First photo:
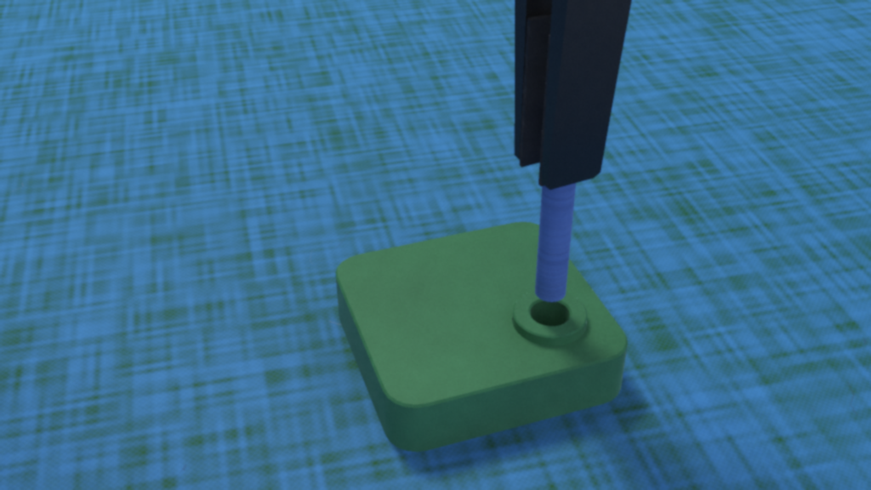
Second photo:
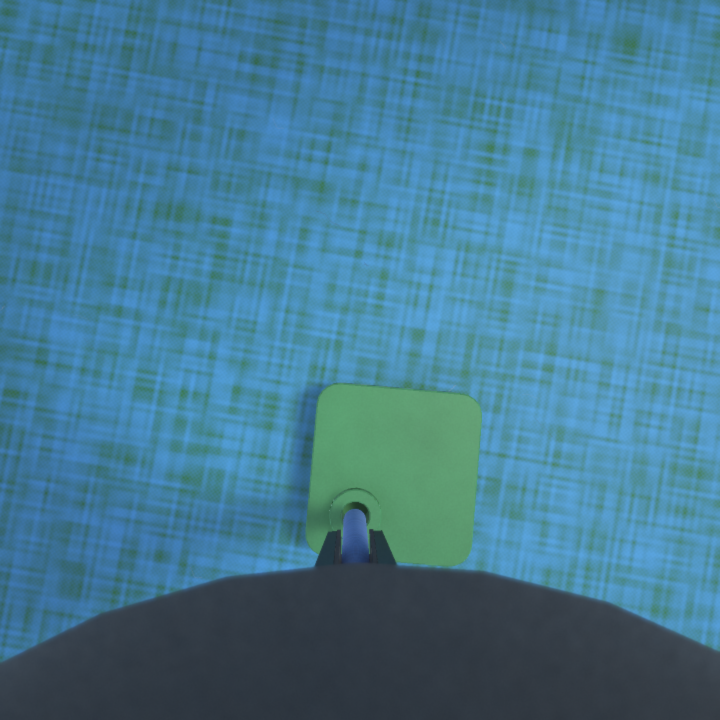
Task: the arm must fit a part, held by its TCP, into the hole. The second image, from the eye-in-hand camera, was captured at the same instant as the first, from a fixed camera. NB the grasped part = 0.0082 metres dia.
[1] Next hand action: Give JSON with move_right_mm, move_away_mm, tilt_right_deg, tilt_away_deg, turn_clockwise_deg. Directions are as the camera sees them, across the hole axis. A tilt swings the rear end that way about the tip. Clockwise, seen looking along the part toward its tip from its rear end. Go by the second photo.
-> {"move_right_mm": 0.3, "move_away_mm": 0.7, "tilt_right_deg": 0, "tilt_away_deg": 0, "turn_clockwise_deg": 0}
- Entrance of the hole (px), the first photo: (550, 311)
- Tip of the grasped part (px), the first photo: (550, 291)
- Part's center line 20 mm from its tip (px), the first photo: (555, 231)
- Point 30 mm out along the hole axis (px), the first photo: (558, 221)
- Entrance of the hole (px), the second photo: (355, 516)
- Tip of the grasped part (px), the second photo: (354, 520)
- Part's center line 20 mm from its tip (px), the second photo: (355, 537)
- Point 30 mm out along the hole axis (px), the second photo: (355, 542)
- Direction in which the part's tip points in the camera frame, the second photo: [-0.02, 0.03, 1.00]
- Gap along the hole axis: 0.007 m
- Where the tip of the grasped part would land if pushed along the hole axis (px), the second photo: (354, 514)
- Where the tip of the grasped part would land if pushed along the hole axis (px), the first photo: (548, 313)
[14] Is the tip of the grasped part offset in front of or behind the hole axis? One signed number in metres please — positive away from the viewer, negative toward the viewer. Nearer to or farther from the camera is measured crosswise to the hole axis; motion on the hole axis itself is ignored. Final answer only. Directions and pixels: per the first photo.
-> -0.001
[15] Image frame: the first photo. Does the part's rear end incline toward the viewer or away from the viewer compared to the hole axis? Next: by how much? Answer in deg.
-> 0°
